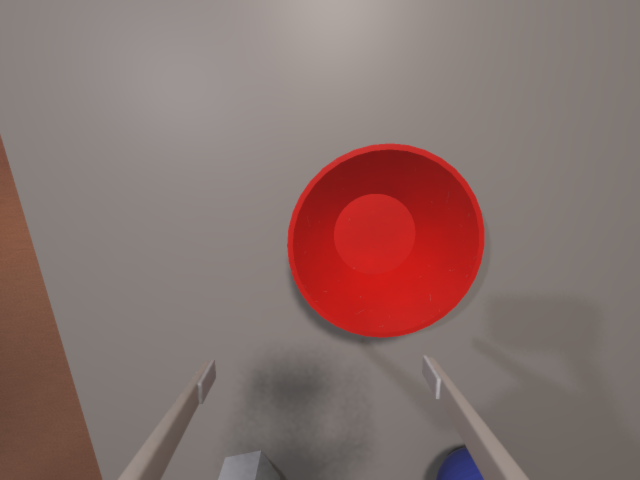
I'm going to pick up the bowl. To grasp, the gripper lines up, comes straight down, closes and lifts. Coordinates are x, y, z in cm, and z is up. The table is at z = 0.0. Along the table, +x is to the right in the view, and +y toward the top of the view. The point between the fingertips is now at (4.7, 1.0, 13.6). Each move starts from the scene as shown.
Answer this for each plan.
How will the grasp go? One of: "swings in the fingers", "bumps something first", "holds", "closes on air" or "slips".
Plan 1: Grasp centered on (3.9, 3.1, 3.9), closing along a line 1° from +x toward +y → swings in the fingers
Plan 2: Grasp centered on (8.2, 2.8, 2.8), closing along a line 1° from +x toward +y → bumps something first
